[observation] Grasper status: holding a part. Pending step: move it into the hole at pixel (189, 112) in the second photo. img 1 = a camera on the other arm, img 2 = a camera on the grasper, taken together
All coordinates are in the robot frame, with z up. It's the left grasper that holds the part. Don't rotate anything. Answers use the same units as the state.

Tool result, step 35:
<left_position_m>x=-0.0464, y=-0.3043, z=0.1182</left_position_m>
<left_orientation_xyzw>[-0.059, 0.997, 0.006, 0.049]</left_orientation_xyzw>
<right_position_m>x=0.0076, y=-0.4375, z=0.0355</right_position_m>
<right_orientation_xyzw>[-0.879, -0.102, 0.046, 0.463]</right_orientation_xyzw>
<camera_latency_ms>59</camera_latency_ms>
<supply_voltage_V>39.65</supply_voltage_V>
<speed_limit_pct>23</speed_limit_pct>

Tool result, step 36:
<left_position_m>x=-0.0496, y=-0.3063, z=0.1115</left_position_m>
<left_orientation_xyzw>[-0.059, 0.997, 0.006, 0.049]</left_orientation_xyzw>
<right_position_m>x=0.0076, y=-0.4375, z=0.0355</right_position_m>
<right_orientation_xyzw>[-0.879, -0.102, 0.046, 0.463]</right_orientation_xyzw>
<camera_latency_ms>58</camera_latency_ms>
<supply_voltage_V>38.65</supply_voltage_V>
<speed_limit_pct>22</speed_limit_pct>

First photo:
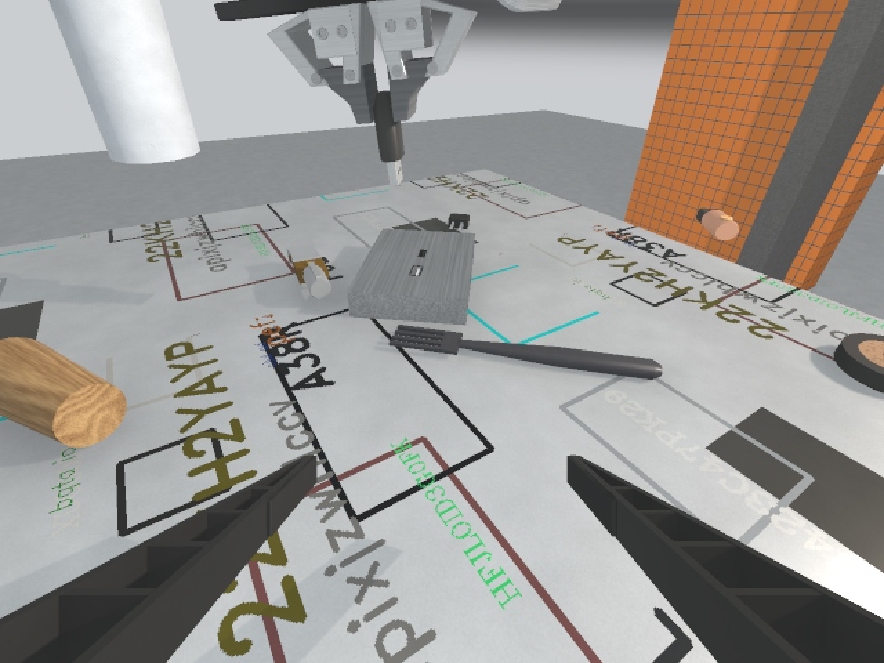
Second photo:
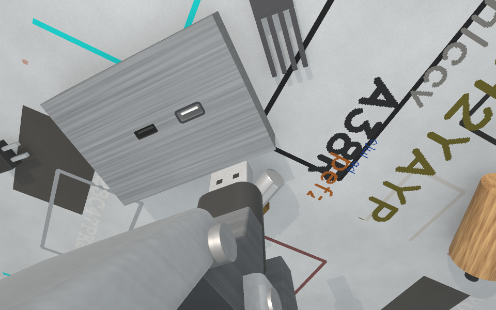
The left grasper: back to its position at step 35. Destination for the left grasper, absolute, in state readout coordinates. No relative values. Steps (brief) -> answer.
Now at x=-0.0496, y=-0.3063, z=0.1115
Move by x=0.0032, y=0.0020, z=0.0067
x: -0.0496 + 0.0032 = -0.0464
y: -0.3063 + 0.0020 = -0.3043
z: 0.1115 + 0.0067 = 0.1182
Answer: x=-0.0464, y=-0.3043, z=0.1182
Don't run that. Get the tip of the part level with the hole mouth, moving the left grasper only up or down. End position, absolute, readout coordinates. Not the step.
x=-0.0496, y=-0.3063, z=0.0482
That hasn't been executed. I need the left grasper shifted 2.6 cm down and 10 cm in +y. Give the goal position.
x=-0.0496, y=-0.2063, z=0.0855
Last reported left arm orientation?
[-0.059, 0.997, 0.006, 0.049]
